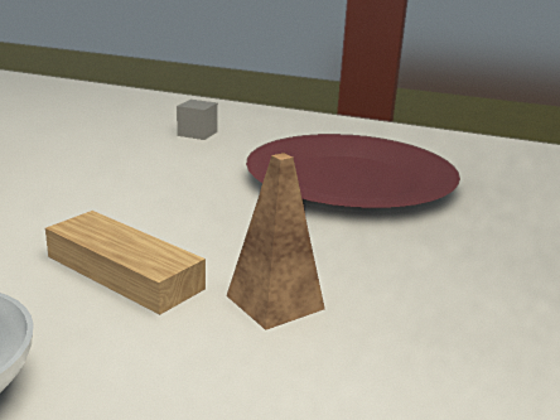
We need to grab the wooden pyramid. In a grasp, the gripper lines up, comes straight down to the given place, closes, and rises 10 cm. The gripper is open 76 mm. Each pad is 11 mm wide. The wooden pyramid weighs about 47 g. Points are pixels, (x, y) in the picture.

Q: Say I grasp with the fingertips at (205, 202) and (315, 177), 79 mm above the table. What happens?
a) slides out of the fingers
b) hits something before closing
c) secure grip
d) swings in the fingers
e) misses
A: c
